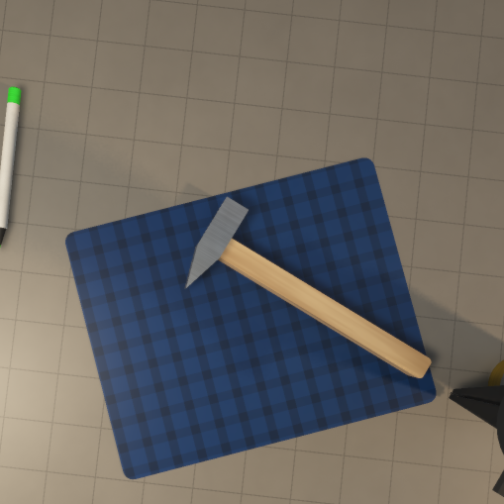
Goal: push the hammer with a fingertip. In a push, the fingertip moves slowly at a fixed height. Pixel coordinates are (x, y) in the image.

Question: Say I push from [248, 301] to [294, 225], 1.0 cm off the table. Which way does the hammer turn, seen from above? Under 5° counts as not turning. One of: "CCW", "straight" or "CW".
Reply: CCW

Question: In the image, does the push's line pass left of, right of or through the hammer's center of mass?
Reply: Right of it

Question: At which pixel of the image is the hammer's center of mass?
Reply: [229, 248]
